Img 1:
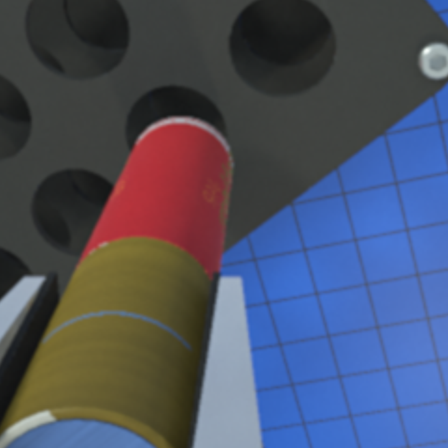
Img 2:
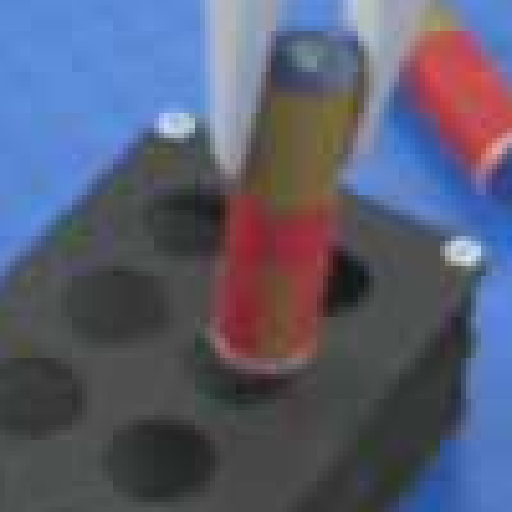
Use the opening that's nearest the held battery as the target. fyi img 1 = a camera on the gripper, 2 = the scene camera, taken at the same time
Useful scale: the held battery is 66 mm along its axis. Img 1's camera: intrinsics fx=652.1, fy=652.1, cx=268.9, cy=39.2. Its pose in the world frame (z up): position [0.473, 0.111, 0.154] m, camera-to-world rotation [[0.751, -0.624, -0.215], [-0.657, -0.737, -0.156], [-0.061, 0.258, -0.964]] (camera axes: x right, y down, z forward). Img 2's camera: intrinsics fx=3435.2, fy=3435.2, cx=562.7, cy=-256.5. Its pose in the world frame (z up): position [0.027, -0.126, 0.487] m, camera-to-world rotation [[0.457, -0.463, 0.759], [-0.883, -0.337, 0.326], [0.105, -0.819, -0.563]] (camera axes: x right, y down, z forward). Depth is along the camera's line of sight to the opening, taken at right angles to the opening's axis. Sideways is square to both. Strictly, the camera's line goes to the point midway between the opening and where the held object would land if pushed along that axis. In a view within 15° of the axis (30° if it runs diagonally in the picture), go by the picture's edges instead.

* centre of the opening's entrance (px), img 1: (176, 134)
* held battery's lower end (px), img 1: (182, 163)
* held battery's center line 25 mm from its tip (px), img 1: (160, 239)
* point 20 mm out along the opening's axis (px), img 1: (151, 182)
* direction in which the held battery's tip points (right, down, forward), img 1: [0.00, -0.26, 0.97]
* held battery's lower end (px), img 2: (263, 338)
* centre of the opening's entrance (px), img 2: (242, 365)
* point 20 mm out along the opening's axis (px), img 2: (248, 285)
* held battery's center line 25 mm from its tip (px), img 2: (279, 234)
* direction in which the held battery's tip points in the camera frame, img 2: [-0.16, 0.83, 0.54]
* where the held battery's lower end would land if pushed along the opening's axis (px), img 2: (260, 371)
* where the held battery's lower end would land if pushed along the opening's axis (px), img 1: (190, 144)
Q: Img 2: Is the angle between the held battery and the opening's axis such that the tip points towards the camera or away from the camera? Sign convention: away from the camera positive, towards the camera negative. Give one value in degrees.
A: -1
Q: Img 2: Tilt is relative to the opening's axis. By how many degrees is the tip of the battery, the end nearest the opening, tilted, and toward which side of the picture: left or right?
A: 3° to the left
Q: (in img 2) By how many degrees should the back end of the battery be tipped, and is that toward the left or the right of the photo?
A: 3°, toward the left.
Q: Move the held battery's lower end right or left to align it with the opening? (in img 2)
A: left
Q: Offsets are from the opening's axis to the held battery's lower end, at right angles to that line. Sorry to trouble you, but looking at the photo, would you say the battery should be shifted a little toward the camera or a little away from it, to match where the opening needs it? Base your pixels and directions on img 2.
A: away
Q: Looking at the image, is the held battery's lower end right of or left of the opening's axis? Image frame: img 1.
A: right
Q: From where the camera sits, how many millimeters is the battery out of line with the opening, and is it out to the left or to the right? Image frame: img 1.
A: 3 mm, to the right
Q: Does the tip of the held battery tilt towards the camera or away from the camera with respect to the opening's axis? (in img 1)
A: away
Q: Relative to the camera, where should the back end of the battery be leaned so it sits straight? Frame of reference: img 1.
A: Away from the camera
